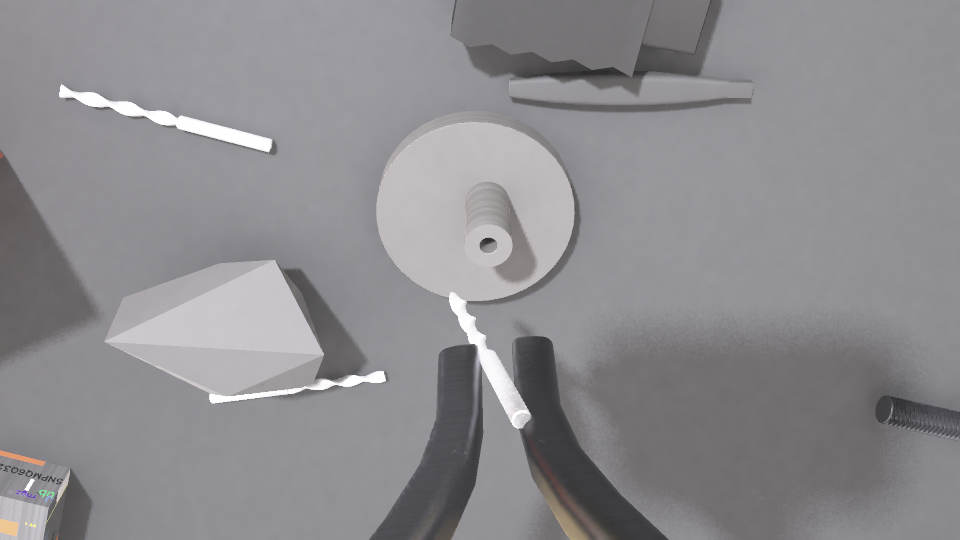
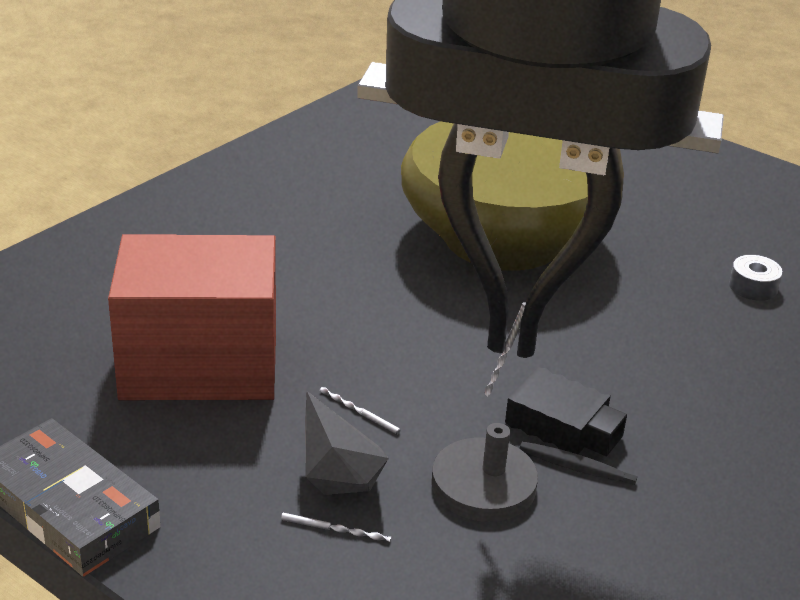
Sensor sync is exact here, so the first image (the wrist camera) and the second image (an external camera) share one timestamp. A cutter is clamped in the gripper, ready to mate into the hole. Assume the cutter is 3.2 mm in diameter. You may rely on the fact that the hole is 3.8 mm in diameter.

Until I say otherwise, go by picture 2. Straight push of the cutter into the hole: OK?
No. Tilt the cutter's rear end 14.7° left and 4.2° towards the camera, pivoting on its leading end. Move the cutter 7 mm right. Then push it straight in.
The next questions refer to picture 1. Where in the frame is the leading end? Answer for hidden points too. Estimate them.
(455, 298)
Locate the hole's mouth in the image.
(488, 245)
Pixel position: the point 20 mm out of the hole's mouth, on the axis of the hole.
(489, 293)
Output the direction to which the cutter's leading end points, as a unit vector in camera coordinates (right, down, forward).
[-0.23, -0.36, 0.91]
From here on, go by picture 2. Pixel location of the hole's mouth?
(498, 430)
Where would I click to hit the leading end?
(486, 394)
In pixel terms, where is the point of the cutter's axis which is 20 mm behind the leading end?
(502, 357)
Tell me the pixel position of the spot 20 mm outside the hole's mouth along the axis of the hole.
(502, 394)
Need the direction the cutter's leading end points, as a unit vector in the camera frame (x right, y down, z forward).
[-0.31, 0.81, 0.50]
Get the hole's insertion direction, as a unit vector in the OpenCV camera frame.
[-0.05, 0.83, 0.56]
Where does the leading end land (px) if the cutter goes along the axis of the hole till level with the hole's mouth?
(482, 428)
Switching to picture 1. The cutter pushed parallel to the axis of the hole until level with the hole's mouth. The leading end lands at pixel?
(457, 252)
